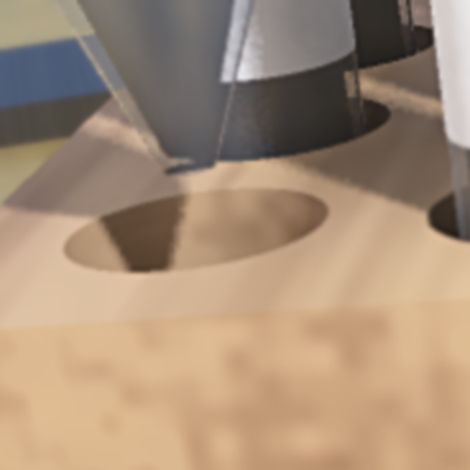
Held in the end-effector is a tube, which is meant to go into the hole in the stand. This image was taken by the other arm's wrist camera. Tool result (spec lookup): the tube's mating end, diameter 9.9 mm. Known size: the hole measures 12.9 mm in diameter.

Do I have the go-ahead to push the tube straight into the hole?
Yes. It's lined up and straight, so push it straight in.
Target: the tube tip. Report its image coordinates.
(190, 168)
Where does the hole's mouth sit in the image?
(196, 228)
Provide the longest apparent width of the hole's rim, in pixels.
268 px
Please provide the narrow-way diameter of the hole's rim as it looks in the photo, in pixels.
75 px
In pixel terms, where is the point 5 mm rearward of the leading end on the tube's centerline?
(171, 62)
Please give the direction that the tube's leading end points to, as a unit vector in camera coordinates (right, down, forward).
[0.11, 0.87, 0.49]
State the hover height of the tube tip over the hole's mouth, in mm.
3.0 mm
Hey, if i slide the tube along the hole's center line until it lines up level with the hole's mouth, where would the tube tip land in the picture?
(200, 229)
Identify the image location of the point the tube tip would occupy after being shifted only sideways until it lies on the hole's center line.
(185, 167)
